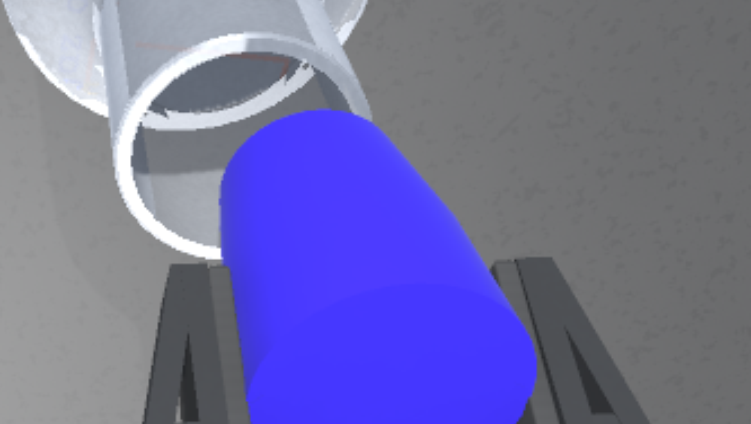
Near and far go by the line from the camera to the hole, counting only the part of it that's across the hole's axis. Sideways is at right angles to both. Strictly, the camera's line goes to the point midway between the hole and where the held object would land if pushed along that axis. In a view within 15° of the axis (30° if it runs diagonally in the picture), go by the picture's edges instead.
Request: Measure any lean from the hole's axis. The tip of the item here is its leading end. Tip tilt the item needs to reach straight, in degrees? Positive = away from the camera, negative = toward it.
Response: +3°
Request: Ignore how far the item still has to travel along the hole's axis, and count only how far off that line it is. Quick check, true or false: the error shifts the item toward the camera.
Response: False
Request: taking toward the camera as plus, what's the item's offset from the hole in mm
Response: -5 mm
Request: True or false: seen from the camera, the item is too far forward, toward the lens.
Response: False
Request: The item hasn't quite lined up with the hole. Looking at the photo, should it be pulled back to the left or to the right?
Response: It should be pulled back to the left.
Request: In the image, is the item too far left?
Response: No
